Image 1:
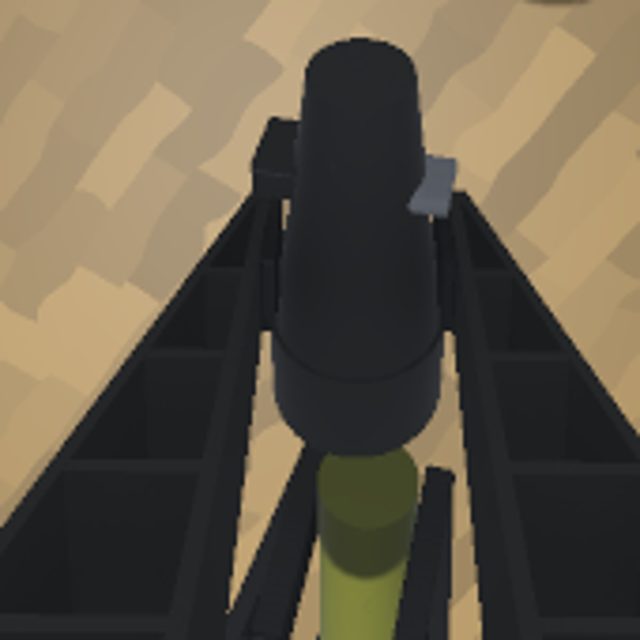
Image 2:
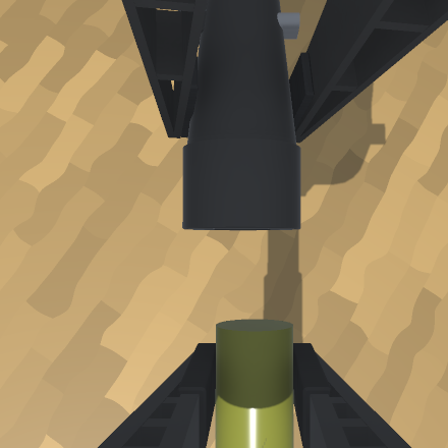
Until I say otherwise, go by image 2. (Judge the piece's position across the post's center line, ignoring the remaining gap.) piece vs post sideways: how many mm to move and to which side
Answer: 3.0 mm, right
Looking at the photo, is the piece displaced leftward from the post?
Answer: Yes
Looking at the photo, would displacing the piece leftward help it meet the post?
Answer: No
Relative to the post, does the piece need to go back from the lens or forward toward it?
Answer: Forward toward the lens, 3.3 mm.
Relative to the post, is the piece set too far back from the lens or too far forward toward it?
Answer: Too far back from the lens, 3.3 mm.
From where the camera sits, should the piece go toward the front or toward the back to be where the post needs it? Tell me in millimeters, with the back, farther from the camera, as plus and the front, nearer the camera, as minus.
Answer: -3.3 mm
